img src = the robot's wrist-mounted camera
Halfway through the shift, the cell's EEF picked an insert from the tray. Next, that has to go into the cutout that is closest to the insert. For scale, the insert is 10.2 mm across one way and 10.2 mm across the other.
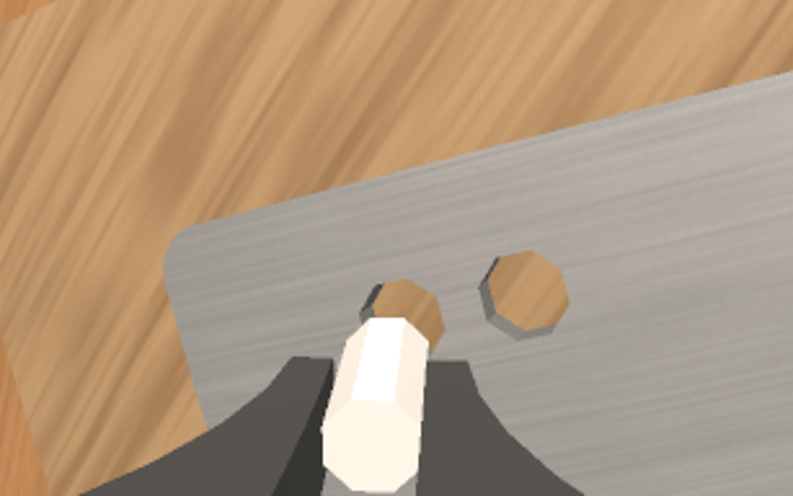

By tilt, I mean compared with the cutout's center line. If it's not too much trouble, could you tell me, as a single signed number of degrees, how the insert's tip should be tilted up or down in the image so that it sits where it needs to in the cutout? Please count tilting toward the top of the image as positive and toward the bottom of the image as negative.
-5°
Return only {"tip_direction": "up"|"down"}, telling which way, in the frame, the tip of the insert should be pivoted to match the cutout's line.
{"tip_direction": "down"}
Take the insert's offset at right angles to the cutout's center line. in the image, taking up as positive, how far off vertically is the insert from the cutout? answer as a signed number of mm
-1.1 mm
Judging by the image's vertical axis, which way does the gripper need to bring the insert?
Up
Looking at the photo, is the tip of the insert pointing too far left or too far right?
It's pointing too far left.
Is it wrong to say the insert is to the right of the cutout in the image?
No
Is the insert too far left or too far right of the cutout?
right
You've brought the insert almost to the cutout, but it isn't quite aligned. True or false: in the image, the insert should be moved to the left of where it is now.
True
